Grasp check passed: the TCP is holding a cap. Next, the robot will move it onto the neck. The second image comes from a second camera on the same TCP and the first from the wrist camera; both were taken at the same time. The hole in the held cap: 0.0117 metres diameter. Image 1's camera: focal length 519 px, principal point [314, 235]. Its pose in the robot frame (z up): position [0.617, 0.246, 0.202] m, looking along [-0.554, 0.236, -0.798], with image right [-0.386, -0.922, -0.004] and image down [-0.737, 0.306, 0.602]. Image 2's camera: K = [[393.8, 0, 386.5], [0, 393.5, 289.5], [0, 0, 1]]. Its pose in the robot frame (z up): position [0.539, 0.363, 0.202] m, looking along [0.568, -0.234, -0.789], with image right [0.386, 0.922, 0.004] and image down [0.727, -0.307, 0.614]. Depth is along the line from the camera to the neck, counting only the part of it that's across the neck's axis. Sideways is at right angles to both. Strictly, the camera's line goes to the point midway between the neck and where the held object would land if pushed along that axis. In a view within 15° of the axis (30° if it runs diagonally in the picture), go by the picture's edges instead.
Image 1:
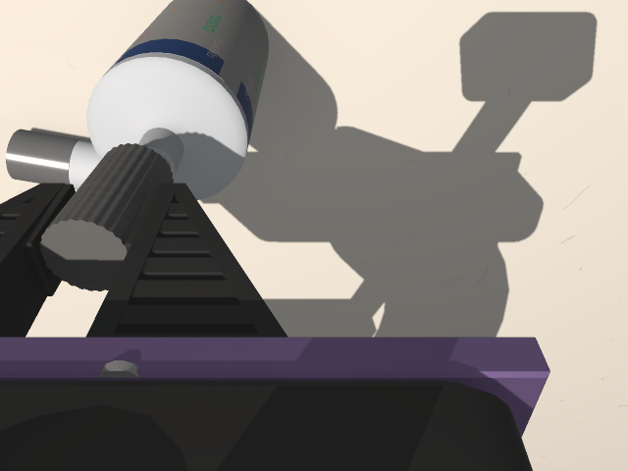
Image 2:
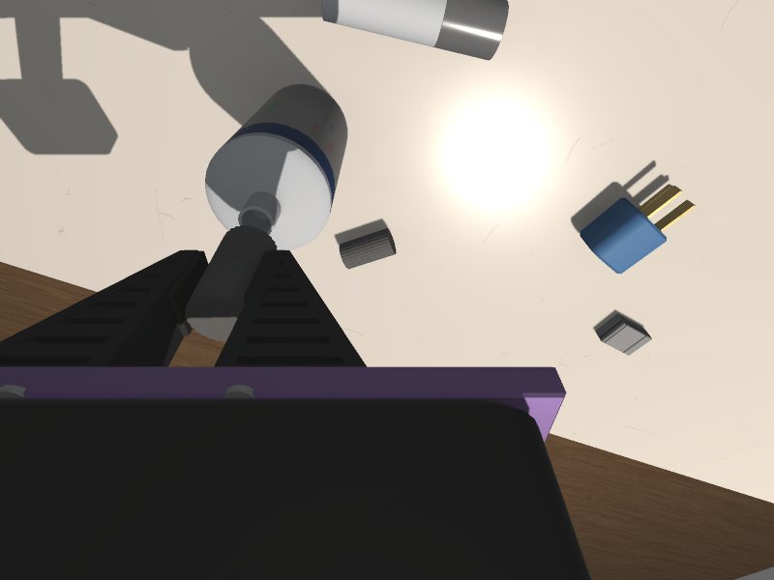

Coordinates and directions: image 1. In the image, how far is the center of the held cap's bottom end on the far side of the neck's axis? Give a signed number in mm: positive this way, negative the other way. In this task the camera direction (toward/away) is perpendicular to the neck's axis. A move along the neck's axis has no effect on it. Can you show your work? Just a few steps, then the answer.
Image 1: leading end at [137, 175], neck at [152, 168]
Image 2: leading end at [250, 248], neck at [256, 222]
Let g be the gap along the axis, d the offset away from image 1's camera, and s the offset to the right in image 1
s ≈ -1.9 mm
In image 1 it looks 2.9 mm out along the axis: 0.56 g + 0.83 d + 0.01 s = 2.9
In image 2 it looks 7.4 mm out along the axis: 0.54 g - 0.84 d + 0.02 s = 7.4
Solving: g = 9.4 mm, d = -2.8 mm
Final answer: -2.8
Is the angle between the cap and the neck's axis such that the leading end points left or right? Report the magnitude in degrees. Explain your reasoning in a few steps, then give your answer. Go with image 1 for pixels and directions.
Leading end at [137, 175]
20 mm back along its center line: [105, 227]
If it were straight, that would be at [108, 230]
The difference has a component of 4.3 px left
At about 5.7 px/mm, that's 4.3 / 5.7 = 0.8 mm
Its back end leans asin(0.8 / 20) = 2° that way, so its leading end points right
Final answer: 2° right
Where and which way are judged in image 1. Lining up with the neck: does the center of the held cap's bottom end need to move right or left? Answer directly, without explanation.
Right
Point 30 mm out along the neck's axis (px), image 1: [111, 246]
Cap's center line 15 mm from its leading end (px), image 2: [236, 281]
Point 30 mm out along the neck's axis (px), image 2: [224, 282]
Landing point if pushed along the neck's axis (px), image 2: [258, 232]
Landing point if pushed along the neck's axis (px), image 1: [148, 155]
